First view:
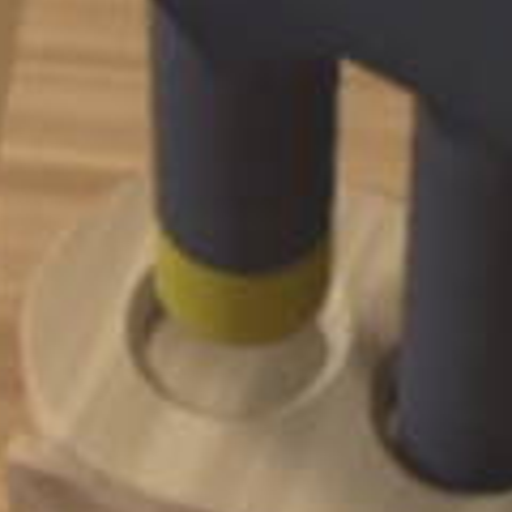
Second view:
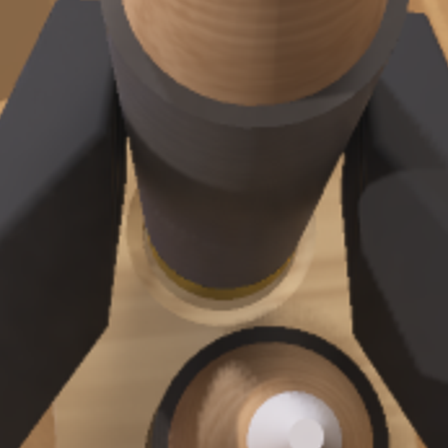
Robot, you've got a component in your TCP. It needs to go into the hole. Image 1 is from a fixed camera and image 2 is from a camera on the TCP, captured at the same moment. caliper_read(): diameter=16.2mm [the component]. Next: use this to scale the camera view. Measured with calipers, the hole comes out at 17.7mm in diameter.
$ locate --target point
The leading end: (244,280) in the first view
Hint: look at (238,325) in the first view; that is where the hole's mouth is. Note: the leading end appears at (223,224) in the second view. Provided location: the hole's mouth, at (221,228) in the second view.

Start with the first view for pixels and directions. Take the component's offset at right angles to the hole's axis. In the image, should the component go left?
Yes
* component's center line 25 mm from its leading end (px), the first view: (244,107)
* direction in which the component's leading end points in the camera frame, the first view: [0.01, 0.42, 0.91]
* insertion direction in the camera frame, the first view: [0.01, 0.42, 0.91]
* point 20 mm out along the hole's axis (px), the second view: (224,197)
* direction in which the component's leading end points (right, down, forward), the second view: [-0.05, 0.28, 0.96]
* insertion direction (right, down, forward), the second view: [-0.05, 0.29, 0.96]
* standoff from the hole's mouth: 7.4 mm
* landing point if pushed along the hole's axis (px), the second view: (222,234)
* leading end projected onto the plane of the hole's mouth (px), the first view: (244,327)
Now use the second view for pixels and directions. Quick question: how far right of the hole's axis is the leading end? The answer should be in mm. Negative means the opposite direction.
0.0
